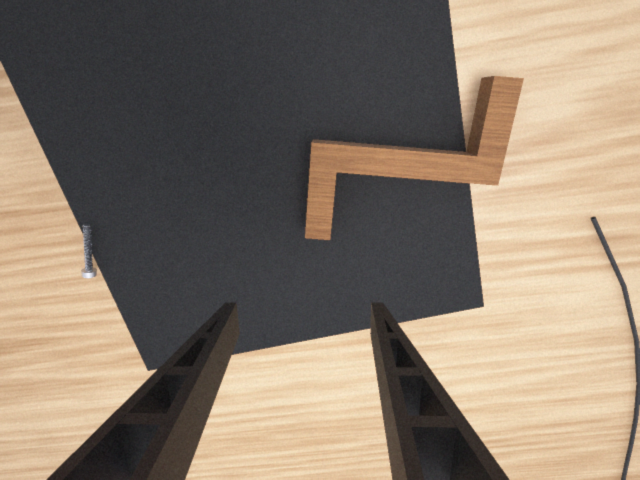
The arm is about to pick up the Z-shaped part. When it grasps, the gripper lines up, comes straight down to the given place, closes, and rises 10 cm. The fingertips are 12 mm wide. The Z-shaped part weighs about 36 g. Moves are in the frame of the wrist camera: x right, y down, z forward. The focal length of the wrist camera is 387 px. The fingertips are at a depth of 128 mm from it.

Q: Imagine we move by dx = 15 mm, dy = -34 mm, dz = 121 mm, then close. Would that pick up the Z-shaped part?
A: Yes
